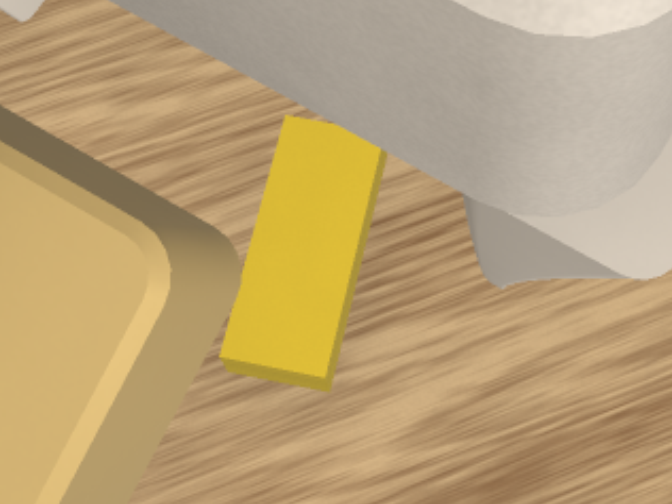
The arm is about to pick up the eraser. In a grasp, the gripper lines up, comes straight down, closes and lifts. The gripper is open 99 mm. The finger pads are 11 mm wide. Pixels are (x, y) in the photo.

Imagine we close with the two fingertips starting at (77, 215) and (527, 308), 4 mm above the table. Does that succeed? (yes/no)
yes
